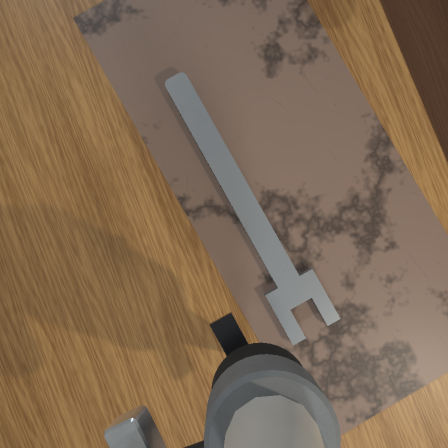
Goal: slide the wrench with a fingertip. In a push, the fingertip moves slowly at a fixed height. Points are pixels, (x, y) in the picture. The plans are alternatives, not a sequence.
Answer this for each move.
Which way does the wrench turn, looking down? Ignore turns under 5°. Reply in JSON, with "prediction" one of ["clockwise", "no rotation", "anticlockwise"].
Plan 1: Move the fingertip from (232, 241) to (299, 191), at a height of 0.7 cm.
{"prediction": "anticlockwise"}
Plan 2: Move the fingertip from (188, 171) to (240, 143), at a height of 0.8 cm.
{"prediction": "clockwise"}
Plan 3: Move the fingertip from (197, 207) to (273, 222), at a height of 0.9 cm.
{"prediction": "no rotation"}
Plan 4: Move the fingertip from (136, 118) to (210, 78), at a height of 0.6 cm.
{"prediction": "clockwise"}
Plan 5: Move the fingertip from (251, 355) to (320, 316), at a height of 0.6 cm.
{"prediction": "anticlockwise"}
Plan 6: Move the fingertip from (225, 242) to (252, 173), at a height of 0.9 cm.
{"prediction": "clockwise"}
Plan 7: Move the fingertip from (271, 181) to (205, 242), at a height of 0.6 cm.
{"prediction": "anticlockwise"}
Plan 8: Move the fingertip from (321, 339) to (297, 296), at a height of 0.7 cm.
{"prediction": "no rotation"}
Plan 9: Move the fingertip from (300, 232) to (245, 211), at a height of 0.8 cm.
{"prediction": "no rotation"}
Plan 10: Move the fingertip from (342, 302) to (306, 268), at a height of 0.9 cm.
{"prediction": "no rotation"}
